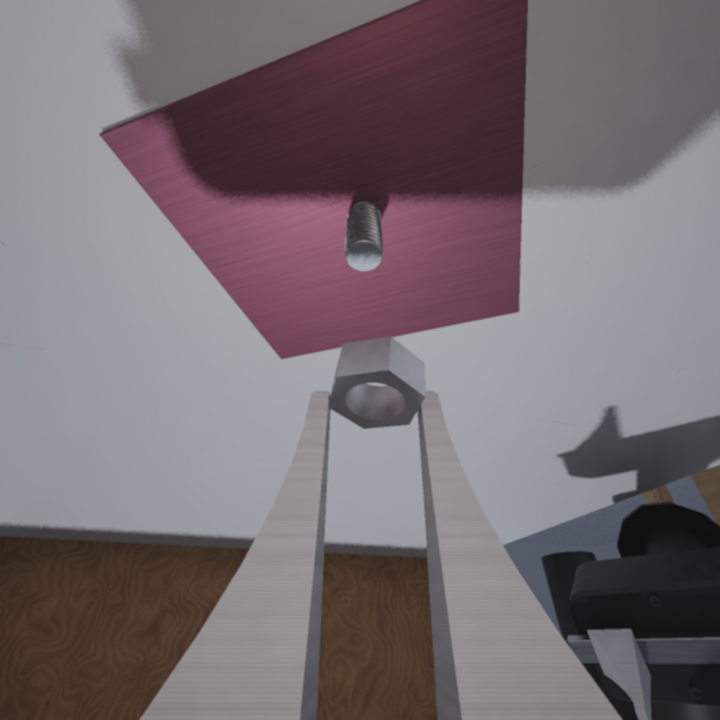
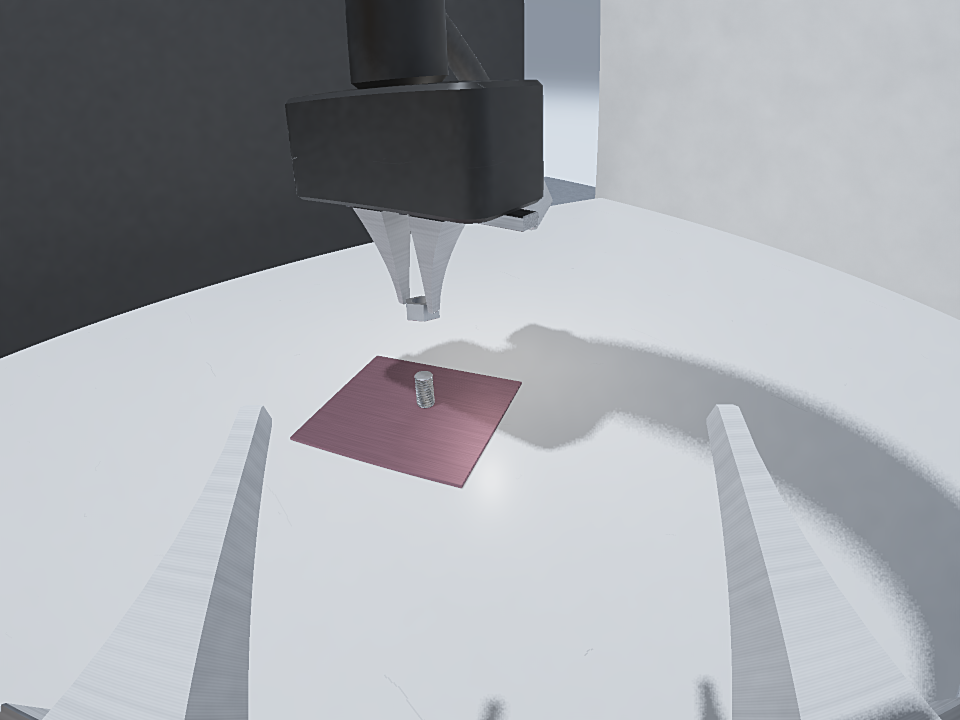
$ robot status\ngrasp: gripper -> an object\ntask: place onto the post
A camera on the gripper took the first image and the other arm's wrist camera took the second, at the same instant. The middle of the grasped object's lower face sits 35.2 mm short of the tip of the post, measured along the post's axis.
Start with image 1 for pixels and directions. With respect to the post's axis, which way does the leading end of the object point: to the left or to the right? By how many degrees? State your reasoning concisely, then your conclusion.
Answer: Leading end at (378, 368)
10 mm back along its center line: (374, 409)
If it were straight, that would be at (379, 412)
The difference has a component of 5.1 px to the left
At about 5.55 px/mm, that's 5.1 / 5.55 = 0.9 mm
Its tail end leans asin(0.9 / 10) = 5° that way, so its leading end points to the right
Answer: right, 5 deg
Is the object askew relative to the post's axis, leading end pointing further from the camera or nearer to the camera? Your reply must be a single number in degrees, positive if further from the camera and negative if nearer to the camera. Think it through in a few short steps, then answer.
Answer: If it were straight, the object would be seen about 54° from end-on
It's seen about 48° from end-on
Its tail end leans 54 - 48 = 6° nearer to the camera, so its leading end points further from the camera
Answer: +6
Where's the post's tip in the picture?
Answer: (364, 256)
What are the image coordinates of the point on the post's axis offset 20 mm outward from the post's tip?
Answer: (363, 312)
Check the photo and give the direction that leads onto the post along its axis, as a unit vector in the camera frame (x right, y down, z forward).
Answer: [0.00, -0.79, 0.61]
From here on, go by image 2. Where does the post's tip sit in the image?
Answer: (423, 375)
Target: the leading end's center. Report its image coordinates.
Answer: (423, 316)
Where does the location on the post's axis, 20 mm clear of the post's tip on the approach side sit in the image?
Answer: (420, 341)
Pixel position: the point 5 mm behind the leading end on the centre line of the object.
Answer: (422, 306)
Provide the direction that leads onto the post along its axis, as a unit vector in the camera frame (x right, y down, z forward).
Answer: [0.01, 0.87, 0.49]
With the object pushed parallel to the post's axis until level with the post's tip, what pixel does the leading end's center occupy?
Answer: (427, 376)
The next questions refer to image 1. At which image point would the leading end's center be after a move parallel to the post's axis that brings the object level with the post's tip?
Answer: (375, 257)
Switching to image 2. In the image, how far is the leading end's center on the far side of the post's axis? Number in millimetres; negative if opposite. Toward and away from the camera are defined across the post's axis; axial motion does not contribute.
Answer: -2.1
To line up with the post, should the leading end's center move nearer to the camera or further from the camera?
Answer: further
